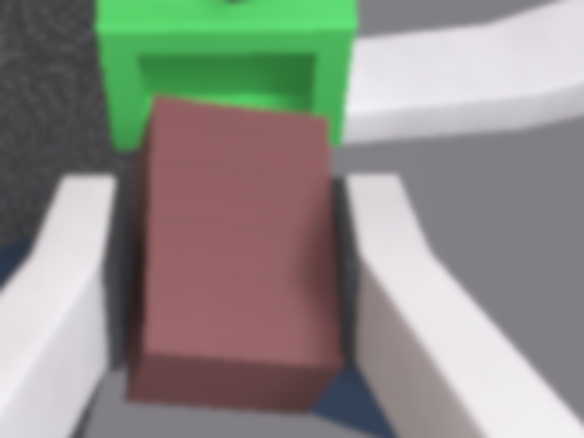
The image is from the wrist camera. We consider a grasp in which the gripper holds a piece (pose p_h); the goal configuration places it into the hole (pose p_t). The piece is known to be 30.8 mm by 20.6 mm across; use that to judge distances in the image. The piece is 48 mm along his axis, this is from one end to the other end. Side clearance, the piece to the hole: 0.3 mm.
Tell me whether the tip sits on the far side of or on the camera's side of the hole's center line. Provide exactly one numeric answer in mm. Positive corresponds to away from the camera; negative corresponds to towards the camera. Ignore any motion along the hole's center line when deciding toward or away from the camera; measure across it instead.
0.1
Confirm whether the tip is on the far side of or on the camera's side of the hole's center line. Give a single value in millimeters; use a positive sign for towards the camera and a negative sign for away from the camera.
-0.1
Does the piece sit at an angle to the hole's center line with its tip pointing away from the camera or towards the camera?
towards
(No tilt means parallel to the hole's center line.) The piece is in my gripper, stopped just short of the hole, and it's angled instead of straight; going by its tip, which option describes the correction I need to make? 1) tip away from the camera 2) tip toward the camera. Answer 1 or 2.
1
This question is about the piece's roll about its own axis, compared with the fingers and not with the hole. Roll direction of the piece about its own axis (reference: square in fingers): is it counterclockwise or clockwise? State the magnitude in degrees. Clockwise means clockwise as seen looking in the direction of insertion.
13 deg clockwise
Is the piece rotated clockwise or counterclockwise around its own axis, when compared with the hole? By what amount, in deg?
13 deg clockwise
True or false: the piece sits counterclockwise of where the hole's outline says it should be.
False.
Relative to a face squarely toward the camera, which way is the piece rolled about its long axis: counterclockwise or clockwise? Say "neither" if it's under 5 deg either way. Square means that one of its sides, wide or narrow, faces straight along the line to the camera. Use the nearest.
clockwise
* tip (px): (228, 138)
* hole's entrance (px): (227, 91)
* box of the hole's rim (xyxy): [137, 52, 316, 128]
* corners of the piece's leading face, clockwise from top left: (153, 93), (327, 116), (296, 178), (134, 159)
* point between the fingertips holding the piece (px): (230, 227)
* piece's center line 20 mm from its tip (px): (229, 235)
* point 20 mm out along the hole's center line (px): (229, 181)
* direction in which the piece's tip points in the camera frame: [-0.02, -0.86, 0.51]
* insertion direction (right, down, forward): [-0.03, -0.84, 0.55]
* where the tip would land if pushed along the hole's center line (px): (227, 92)
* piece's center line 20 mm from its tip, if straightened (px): (230, 232)
